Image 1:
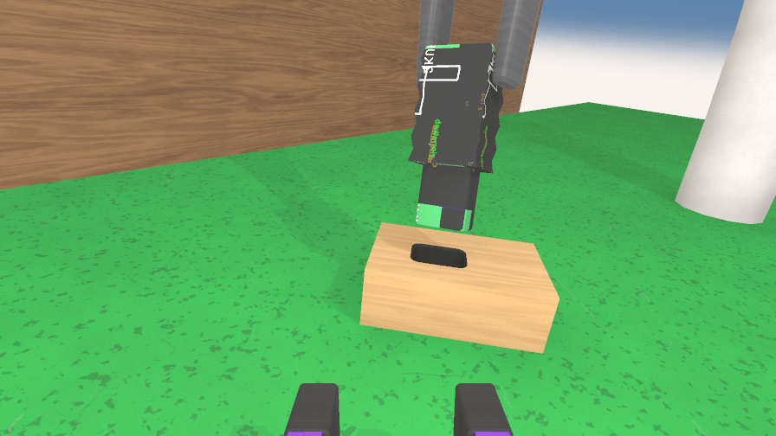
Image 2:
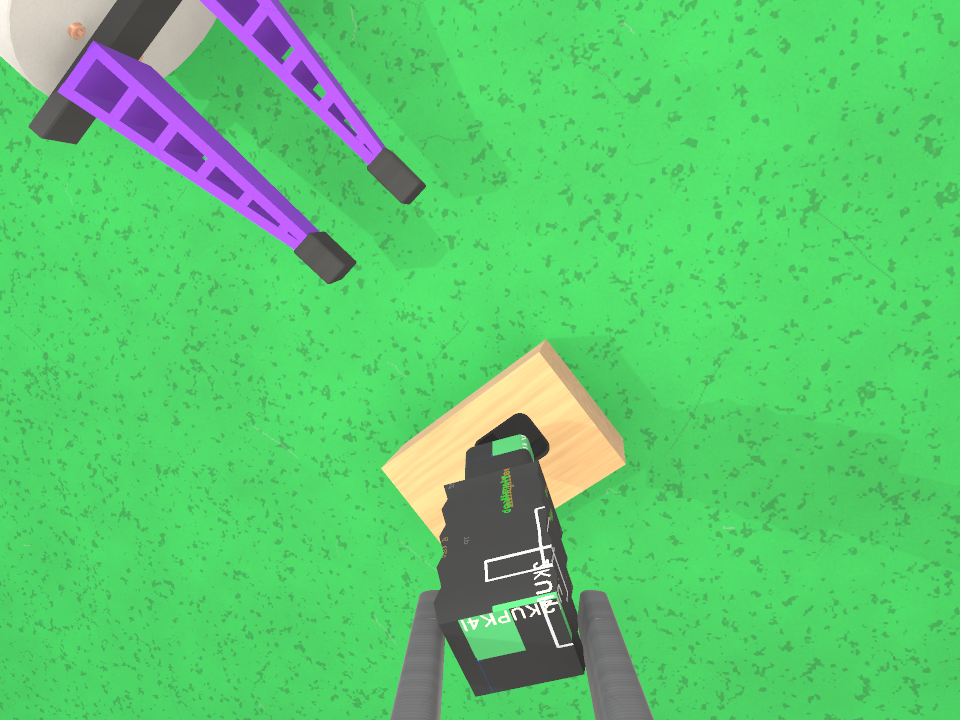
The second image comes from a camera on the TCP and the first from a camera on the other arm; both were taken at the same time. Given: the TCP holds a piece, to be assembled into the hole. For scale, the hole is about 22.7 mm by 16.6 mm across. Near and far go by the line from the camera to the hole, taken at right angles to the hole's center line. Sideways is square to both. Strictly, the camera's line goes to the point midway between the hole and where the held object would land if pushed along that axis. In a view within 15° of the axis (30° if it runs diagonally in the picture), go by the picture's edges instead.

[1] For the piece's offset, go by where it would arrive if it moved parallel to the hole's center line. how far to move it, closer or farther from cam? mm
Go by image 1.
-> farther, 2 mm

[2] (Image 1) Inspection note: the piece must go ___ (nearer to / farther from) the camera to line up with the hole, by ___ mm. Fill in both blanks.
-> Farther from, 2 mm

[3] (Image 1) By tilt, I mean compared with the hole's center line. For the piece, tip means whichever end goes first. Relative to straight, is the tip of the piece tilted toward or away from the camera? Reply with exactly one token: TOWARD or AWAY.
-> TOWARD
